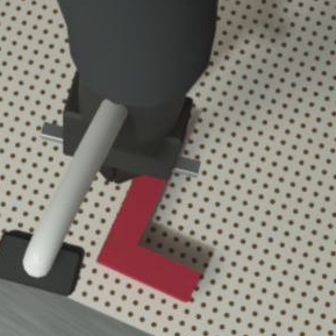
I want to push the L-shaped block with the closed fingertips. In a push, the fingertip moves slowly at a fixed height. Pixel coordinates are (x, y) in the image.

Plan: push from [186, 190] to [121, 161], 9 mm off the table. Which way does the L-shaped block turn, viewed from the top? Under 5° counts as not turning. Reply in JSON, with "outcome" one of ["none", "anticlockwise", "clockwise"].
{"outcome": "anticlockwise"}

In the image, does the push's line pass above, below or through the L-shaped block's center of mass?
Above it

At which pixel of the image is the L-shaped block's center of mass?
[147, 219]

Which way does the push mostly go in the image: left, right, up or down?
left
